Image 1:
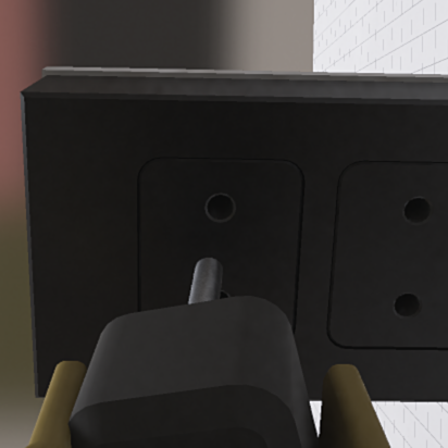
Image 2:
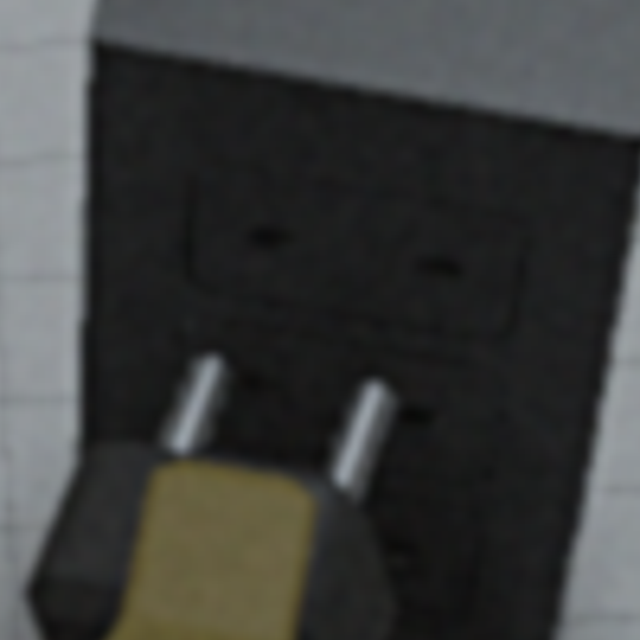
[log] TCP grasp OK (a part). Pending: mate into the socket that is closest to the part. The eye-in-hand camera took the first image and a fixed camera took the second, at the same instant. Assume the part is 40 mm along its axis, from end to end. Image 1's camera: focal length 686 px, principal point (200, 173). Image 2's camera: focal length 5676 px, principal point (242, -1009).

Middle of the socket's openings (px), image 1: (218, 256)
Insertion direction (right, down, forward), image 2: [0.18, -0.75, 0.64]
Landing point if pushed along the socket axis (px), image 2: (318, 248)
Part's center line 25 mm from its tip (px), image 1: (211, 429)

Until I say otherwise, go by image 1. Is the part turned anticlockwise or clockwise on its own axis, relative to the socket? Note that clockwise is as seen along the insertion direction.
Anticlockwise

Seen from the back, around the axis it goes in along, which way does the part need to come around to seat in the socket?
Clockwise
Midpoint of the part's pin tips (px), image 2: (293, 379)

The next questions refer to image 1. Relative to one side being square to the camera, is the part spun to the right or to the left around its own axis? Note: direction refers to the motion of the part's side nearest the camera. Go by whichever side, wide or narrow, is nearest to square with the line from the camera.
Left

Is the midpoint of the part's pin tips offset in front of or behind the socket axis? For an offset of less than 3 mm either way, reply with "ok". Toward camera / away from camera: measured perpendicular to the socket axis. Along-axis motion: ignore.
Behind

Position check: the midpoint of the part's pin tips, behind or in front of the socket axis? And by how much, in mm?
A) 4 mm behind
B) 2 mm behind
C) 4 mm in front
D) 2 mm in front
A
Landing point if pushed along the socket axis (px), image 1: (219, 276)

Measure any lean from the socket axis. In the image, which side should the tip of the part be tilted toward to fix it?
Left

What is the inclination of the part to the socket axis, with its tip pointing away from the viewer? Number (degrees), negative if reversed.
-7.9
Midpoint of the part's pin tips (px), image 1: (223, 316)

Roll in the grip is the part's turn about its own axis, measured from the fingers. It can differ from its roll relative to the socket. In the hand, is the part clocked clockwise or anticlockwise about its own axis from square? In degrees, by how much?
Anticlockwise, 15.8°
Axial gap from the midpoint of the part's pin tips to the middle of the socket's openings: 16 mm
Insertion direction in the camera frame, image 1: [-0.01, -0.27, 0.96]
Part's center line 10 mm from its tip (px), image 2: (265, 455)
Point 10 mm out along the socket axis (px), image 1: (221, 278)
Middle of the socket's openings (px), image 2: (354, 253)
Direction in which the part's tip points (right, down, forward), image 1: [0.10, -0.40, 0.91]
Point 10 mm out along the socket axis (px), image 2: (339, 334)
